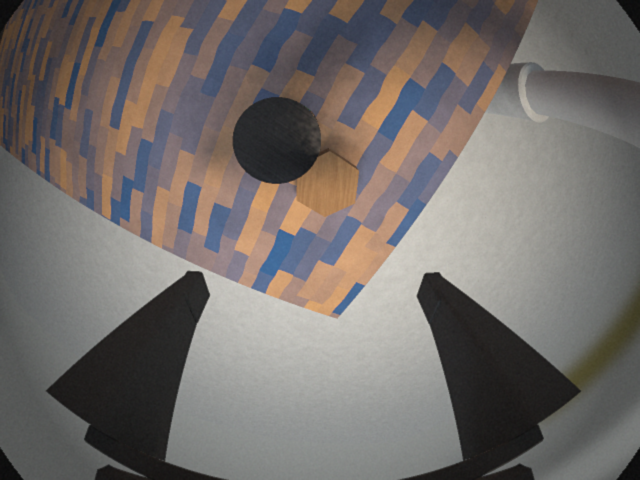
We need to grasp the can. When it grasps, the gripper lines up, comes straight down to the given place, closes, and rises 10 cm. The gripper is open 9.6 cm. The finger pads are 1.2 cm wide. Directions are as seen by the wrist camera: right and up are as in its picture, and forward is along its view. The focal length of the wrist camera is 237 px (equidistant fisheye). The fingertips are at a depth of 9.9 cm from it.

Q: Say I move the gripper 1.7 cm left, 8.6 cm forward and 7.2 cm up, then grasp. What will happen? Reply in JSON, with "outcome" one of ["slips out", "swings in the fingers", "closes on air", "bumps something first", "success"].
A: {"outcome": "slips out"}
